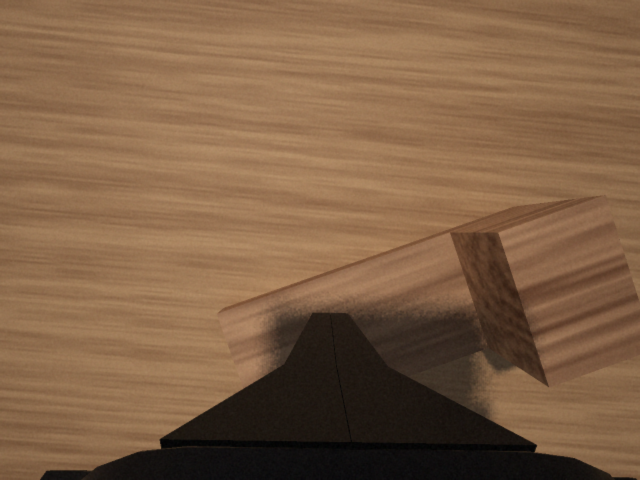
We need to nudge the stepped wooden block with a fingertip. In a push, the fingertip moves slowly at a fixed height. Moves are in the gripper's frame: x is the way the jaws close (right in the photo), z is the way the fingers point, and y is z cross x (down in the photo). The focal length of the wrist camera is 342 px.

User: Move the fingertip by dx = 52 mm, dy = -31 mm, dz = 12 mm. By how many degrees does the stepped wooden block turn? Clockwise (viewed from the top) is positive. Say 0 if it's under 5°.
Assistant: 11

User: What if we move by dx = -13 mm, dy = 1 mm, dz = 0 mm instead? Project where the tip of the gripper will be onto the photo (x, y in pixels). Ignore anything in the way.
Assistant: [288, 318]

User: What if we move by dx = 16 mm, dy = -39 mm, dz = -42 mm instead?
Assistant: [442, 265]
